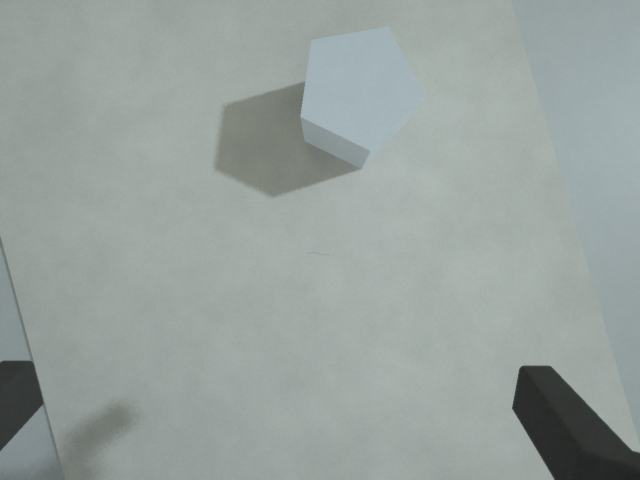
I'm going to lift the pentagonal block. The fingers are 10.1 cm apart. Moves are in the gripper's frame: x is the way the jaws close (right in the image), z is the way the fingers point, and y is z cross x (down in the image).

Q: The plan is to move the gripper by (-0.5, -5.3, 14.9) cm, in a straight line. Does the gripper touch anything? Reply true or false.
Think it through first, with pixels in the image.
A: Path of the gripper's tip: (275, 386) to (296, 103)
Height above the table: 12.3 cm to 0.2 cm
After 13.0 cm, a finger hits the pentagonal block at (408, 115).
Answer: true
